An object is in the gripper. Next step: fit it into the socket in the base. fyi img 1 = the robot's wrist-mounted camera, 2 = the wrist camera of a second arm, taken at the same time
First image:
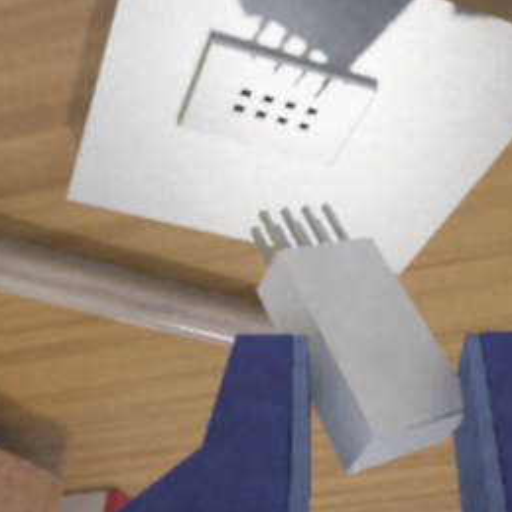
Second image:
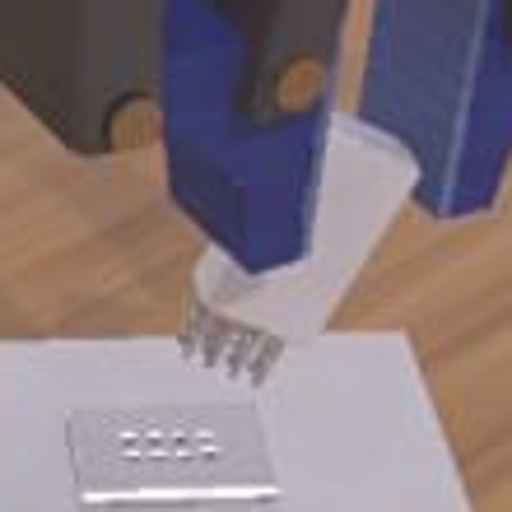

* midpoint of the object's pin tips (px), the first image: [289, 216]
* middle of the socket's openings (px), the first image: [275, 110]
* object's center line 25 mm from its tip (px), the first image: [409, 433]
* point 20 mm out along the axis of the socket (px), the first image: [267, 260]
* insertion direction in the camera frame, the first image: [-0.01, -0.73, 0.68]
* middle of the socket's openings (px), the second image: [169, 447]
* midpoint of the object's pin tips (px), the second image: [217, 364]
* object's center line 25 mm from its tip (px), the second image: [357, 138]
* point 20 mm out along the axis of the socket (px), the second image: [189, 278]
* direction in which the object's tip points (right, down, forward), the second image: [-0.44, 0.76, 0.48]
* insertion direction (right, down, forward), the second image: [-0.03, 0.75, 0.66]
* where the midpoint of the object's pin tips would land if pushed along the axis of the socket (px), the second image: [204, 463]
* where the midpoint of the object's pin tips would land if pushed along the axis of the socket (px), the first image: [292, 132]
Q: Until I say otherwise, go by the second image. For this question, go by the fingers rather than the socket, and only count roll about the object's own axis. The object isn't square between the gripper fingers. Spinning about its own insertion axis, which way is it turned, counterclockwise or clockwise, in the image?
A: clockwise
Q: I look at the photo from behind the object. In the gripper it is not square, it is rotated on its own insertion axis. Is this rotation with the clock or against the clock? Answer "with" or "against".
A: with
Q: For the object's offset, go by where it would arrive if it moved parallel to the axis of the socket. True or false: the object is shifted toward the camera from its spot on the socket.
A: True
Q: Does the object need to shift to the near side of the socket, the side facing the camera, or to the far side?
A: far
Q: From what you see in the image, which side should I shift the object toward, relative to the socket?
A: The left
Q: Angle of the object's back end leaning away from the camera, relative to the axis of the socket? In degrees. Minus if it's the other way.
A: 13
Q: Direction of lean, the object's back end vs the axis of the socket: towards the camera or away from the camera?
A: away
